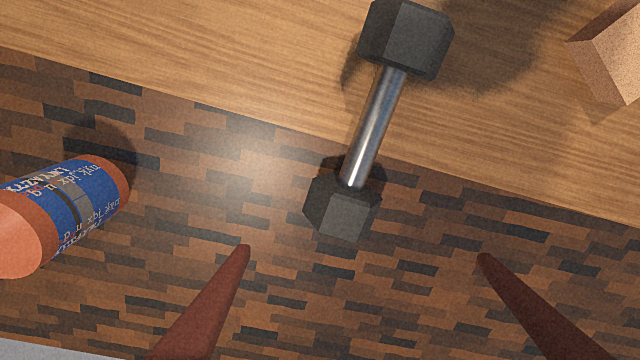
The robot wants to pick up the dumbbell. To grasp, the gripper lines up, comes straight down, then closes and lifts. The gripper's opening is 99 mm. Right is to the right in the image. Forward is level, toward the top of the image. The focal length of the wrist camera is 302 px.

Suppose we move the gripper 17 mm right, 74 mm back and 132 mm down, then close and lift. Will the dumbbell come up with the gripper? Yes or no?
No

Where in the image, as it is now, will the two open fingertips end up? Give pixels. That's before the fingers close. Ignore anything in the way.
(307, 237) and (413, 241)

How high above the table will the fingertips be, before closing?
28 mm

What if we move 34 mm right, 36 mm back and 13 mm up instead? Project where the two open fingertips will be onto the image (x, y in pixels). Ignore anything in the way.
(326, 339) and (552, 347)

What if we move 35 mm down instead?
(265, 213) and (446, 220)

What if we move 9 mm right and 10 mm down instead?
(275, 238) and (485, 246)

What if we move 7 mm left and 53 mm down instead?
(259, 200) and (423, 206)
